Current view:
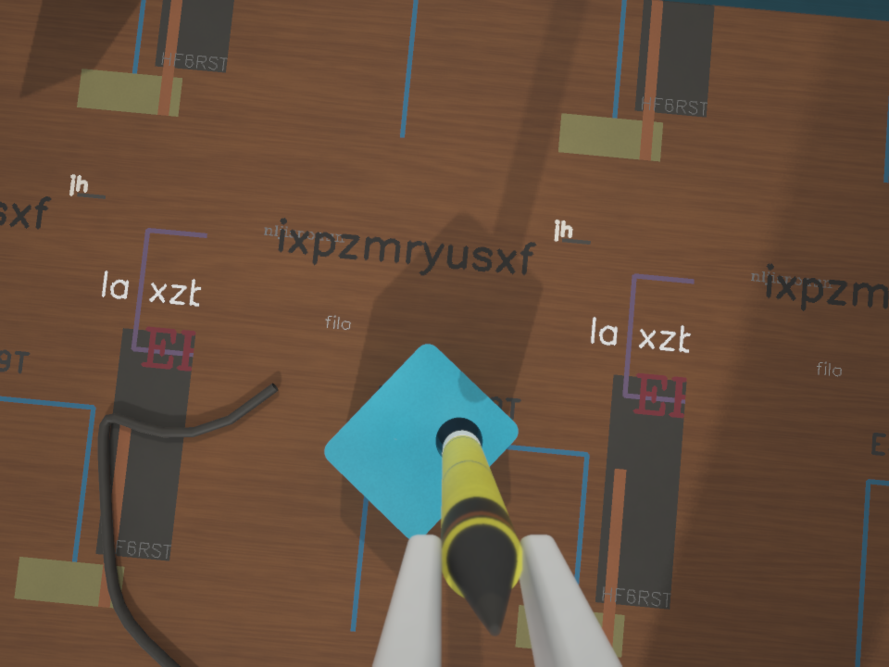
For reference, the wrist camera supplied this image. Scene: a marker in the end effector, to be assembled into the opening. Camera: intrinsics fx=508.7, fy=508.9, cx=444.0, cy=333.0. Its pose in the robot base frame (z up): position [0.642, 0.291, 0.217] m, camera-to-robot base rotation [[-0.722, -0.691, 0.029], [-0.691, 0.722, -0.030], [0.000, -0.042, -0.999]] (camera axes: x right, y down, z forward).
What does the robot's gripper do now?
It's lined up and straight, so slide it straight in.

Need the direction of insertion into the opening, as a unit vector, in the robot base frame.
[0.00, 0.00, -1.00]

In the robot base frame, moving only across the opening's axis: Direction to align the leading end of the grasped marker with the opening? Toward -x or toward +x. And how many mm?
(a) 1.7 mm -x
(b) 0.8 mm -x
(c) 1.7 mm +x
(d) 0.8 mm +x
d

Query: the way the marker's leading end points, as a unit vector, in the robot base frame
[0.00, 0.00, -1.00]
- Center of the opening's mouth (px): (459, 441)
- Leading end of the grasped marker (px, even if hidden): (461, 449)
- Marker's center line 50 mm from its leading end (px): (469, 489)
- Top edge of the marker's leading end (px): (461, 433)
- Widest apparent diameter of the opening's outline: 48 px
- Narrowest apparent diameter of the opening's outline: 47 px
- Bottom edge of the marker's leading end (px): (461, 465)
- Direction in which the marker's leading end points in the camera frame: [0.00, 0.04, 1.00]
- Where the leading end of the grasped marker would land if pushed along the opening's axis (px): (460, 443)
